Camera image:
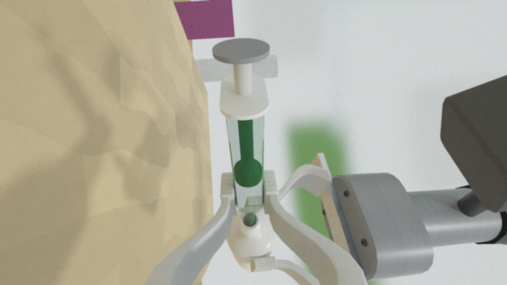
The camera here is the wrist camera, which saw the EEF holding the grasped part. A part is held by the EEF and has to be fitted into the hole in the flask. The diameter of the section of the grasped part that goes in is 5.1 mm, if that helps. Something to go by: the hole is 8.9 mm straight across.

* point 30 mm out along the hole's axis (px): (248, 201)

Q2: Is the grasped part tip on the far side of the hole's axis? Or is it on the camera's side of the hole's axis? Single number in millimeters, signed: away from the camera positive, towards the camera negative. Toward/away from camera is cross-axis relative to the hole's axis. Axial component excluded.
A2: -1.2
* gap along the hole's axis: 0.6 mm
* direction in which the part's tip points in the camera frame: [0.03, 0.75, 0.67]
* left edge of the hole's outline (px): (242, 220)
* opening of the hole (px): (249, 219)
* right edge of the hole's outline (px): (257, 218)
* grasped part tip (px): (250, 221)
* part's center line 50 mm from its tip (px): (247, 164)

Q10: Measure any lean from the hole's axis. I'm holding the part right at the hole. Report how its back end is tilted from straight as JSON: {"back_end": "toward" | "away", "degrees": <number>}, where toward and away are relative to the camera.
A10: {"back_end": "away", "degrees": 13}

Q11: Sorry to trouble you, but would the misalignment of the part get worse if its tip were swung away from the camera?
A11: No
